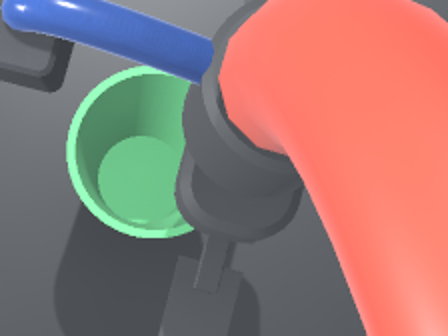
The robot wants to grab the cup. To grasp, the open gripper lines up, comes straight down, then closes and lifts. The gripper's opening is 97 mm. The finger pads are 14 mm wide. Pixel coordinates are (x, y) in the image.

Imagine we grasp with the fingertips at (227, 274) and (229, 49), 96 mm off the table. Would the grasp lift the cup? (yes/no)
no
